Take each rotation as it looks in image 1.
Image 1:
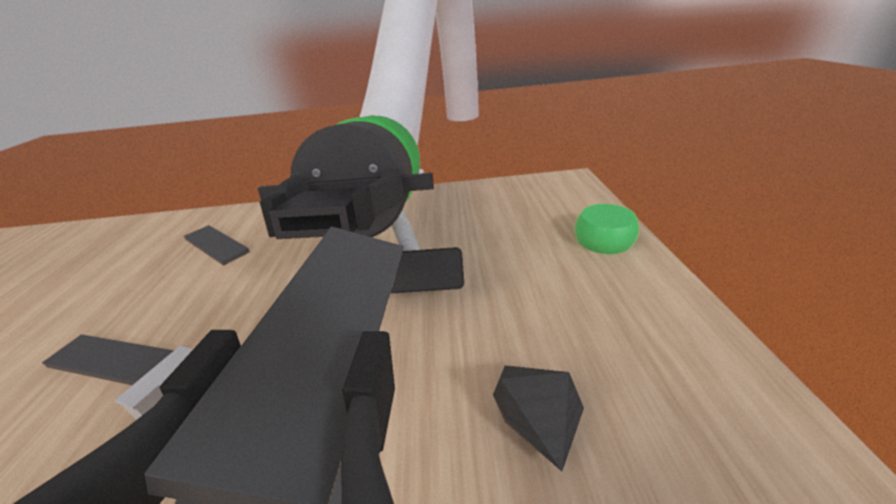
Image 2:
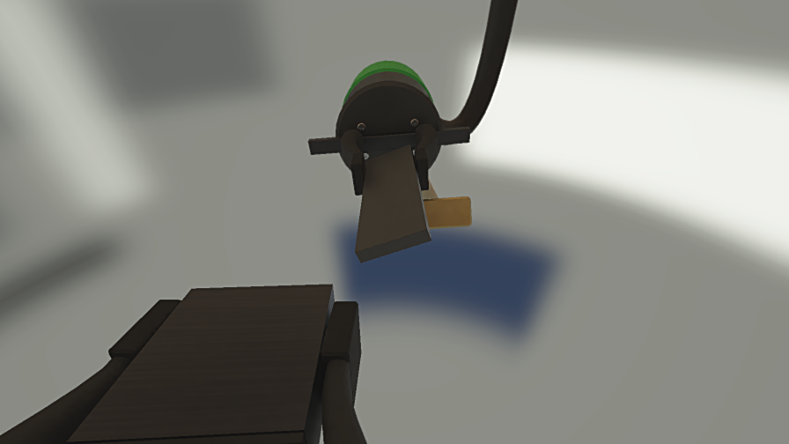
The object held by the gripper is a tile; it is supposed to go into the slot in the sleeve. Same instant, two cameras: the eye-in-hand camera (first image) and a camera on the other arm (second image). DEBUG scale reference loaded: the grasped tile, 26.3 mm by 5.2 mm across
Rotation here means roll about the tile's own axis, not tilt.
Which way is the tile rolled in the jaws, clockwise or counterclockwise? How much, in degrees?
16.5° clockwise
